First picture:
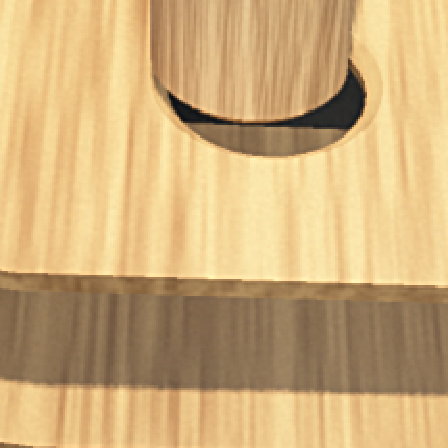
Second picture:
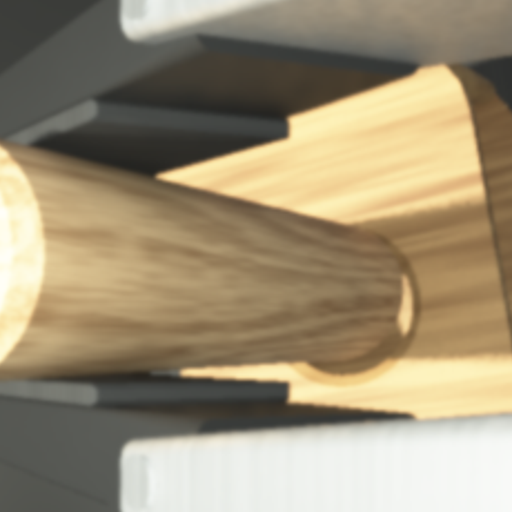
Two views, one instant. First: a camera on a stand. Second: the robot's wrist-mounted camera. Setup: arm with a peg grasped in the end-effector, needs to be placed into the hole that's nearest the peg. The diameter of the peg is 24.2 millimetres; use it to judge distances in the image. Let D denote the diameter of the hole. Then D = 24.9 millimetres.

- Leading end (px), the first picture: (248, 71)
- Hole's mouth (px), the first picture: (267, 79)
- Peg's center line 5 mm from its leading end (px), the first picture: (250, 37)
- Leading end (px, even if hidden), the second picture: (337, 292)
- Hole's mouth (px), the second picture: (338, 306)
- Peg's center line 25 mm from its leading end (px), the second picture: (282, 287)
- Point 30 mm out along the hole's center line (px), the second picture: (261, 302)
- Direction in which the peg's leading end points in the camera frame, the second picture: [0.60, -0.01, 0.80]
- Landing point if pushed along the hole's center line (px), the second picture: (338, 292)
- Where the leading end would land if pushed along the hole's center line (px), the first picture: (248, 76)
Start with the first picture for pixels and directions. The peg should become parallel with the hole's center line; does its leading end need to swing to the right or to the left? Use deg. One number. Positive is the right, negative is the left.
1
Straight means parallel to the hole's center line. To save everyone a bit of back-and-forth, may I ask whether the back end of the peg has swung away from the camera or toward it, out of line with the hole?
Away
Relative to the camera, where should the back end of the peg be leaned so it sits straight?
Toward the camera
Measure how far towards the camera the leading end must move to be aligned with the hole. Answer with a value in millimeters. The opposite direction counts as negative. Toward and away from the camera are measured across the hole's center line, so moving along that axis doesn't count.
0.3
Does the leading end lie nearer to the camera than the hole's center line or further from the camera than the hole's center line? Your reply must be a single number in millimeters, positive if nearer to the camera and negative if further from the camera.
-0.3
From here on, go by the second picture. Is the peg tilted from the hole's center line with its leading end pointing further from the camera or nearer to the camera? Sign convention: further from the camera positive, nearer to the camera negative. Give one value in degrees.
3
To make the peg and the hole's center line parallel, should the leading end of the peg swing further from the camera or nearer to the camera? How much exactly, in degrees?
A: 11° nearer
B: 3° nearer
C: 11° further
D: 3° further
B
